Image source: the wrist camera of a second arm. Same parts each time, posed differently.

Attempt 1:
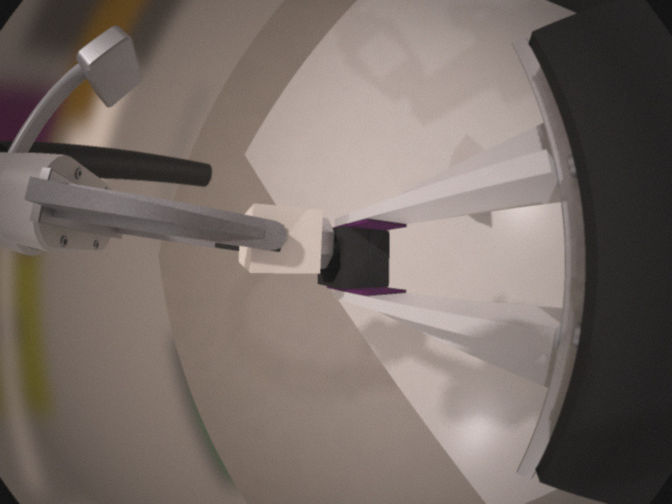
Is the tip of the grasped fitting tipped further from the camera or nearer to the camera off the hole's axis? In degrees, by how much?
0 degrees
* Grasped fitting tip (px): [323, 243]
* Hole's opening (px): [328, 257]

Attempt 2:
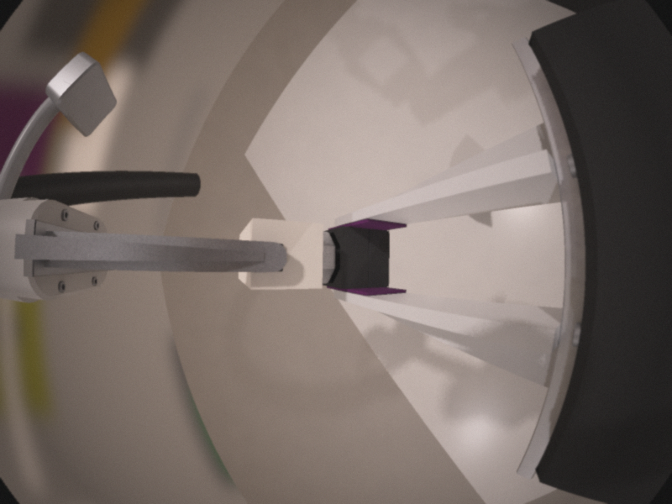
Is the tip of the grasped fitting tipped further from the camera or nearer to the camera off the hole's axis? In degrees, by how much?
0 degrees
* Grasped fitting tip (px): [324, 257]
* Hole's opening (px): [328, 257]

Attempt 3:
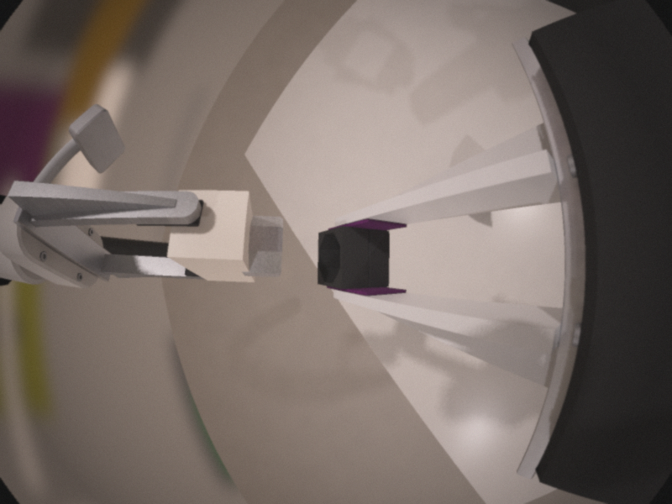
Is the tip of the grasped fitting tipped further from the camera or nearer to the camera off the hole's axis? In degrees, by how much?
Nearer, 12 degrees
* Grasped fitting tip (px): [281, 247]
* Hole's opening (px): [328, 257]

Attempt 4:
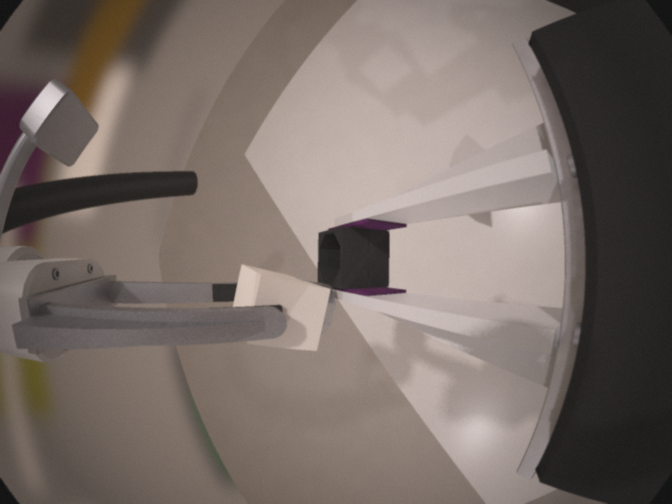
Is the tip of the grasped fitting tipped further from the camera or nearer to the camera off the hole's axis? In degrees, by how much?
Further, 3 degrees
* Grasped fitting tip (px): [322, 309]
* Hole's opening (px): [328, 257]

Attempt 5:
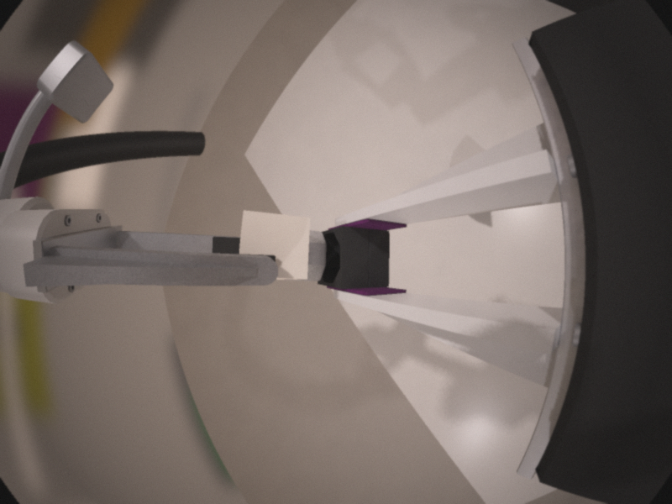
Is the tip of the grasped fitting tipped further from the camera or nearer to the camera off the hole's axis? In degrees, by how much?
Nearer, 4 degrees
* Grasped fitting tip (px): [318, 257]
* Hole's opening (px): [328, 257]

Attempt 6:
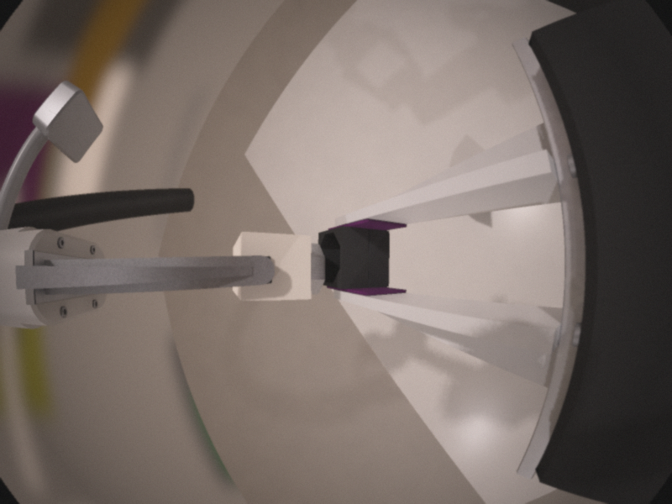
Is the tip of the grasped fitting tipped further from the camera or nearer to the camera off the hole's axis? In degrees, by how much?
0 degrees
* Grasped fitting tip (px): [315, 269]
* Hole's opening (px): [328, 257]

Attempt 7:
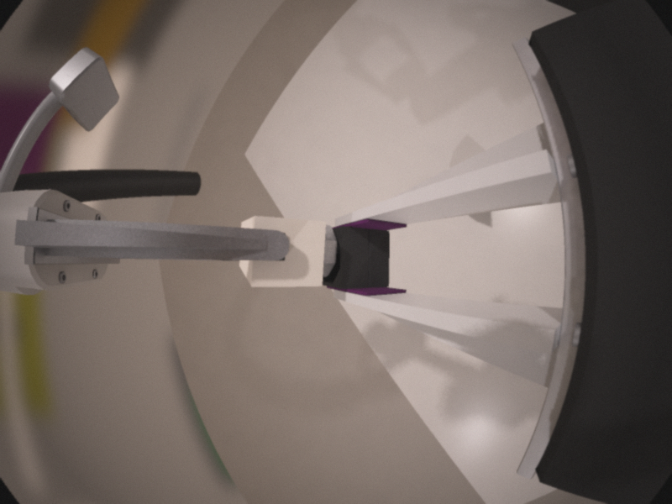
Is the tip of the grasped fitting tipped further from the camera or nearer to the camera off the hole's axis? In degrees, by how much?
0 degrees
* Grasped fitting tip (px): [325, 250]
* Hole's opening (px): [328, 257]
